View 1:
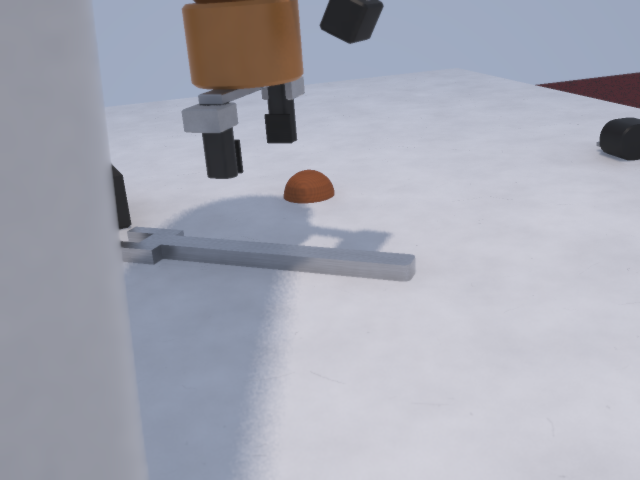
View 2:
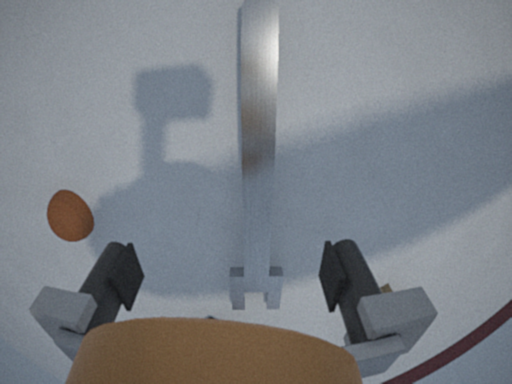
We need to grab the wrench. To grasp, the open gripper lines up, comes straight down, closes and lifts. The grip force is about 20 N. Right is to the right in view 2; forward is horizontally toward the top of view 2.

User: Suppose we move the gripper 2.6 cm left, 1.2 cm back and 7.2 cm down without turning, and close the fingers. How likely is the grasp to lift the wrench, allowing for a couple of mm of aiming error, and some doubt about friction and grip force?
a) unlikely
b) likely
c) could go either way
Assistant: a

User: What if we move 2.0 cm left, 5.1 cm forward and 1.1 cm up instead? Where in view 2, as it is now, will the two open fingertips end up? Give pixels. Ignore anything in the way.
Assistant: [48, 158] and [283, 143]

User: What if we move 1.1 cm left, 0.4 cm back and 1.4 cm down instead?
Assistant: [130, 245] and [288, 246]
